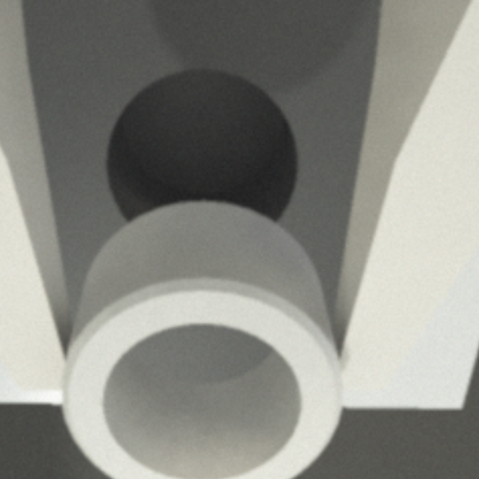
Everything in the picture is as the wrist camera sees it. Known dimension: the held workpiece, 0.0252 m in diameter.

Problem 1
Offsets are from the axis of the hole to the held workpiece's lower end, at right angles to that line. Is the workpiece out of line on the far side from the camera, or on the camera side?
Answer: On the far side from the camera, 4.1 mm.
